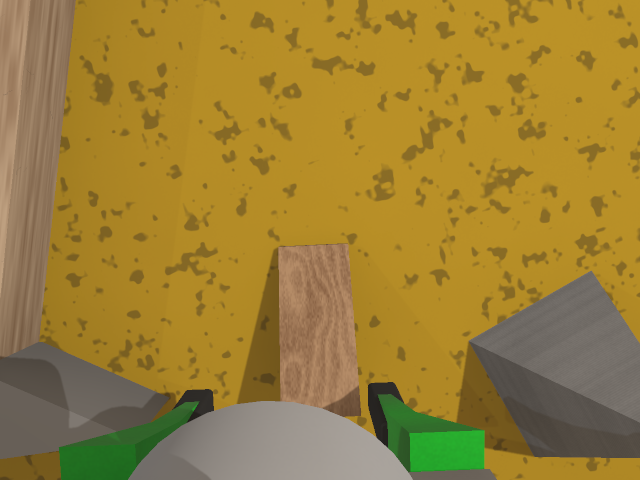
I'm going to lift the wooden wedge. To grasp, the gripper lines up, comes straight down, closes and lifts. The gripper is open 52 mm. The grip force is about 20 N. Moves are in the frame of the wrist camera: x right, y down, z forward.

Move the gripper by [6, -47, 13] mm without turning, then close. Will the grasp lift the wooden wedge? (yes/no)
no

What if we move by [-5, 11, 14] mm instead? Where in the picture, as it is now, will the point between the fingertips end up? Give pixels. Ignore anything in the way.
[281, 414]
